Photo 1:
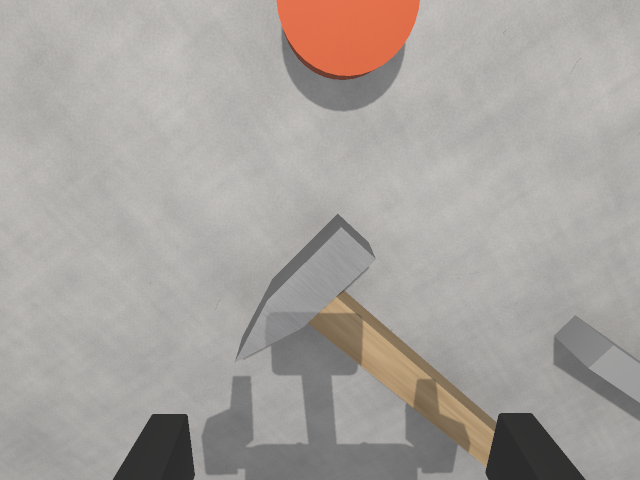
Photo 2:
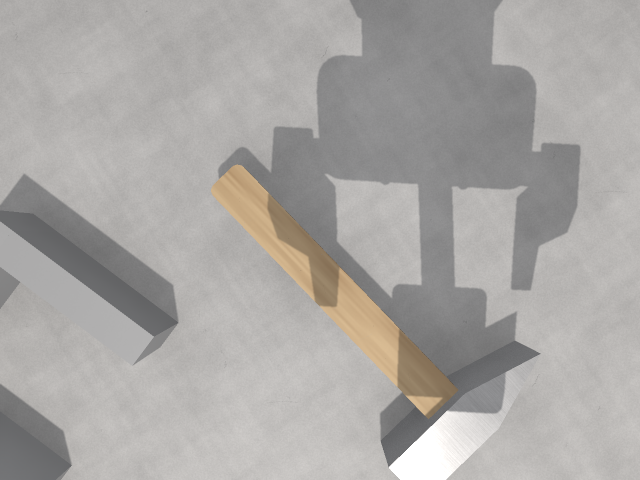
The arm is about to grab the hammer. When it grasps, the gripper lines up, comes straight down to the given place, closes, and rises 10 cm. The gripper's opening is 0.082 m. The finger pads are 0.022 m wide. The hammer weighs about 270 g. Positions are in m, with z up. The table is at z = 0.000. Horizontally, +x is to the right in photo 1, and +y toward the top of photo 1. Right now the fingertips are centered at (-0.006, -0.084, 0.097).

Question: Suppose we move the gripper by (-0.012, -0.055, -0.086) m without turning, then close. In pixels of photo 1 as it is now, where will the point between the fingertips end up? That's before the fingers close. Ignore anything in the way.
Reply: (305, 386)

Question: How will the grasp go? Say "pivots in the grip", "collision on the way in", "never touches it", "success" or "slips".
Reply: collision on the way in

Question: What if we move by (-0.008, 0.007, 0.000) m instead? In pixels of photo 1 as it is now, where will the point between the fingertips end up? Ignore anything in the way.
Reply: (315, 427)

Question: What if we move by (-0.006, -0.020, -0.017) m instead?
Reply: (318, 448)

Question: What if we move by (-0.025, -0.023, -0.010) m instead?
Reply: (259, 475)

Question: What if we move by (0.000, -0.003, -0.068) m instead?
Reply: (330, 320)
